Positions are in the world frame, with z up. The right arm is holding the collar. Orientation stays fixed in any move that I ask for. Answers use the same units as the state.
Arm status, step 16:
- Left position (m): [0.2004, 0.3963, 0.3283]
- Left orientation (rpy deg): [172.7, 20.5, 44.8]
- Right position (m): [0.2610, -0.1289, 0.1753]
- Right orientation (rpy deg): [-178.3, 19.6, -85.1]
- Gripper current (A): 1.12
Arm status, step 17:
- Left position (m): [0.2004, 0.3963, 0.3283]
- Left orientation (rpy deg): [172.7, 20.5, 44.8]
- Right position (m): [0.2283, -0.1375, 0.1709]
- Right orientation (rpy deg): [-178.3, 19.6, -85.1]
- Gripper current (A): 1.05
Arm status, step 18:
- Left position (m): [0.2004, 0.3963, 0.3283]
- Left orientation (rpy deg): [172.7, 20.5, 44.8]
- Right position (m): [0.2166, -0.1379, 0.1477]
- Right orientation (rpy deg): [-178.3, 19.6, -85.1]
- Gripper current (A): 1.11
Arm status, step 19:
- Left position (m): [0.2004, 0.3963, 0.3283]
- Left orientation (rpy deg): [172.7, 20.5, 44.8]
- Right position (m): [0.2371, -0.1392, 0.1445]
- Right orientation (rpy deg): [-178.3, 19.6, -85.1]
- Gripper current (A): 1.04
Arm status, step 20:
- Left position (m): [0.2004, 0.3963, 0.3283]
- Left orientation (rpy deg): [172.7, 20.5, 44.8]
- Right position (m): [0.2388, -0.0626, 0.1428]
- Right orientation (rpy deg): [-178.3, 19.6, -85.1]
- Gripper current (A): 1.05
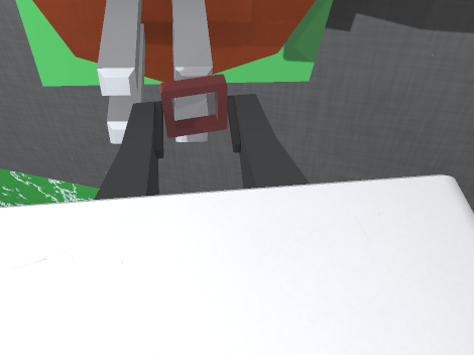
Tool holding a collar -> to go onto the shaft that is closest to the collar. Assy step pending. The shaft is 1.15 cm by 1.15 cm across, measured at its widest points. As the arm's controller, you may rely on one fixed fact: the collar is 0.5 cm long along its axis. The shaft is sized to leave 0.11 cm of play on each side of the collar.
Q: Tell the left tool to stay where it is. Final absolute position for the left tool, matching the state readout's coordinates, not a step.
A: [0.2004, 0.3963, 0.3283]
